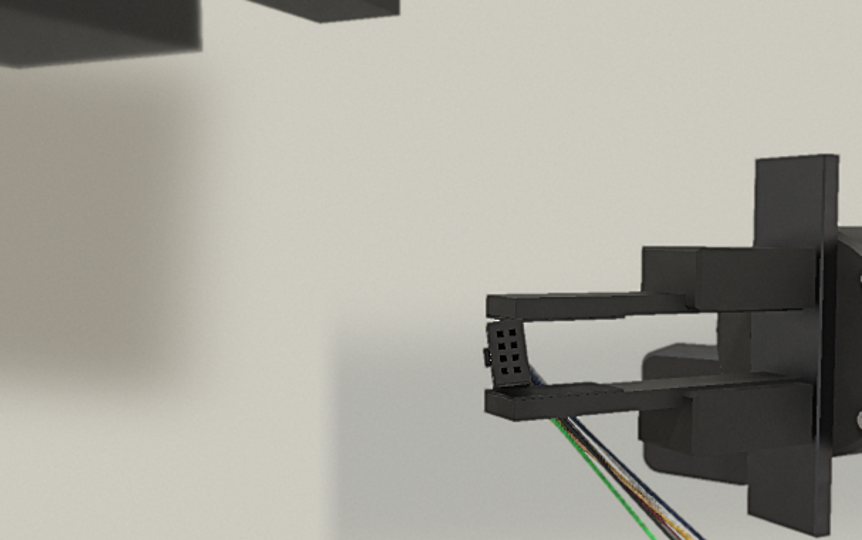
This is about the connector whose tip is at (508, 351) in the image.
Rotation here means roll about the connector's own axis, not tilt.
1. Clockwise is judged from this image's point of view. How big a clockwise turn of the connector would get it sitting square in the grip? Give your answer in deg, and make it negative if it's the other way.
8
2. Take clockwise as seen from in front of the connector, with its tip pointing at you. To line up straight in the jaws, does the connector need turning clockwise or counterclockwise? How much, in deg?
clockwise, 8 deg
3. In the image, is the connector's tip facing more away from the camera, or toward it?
toward
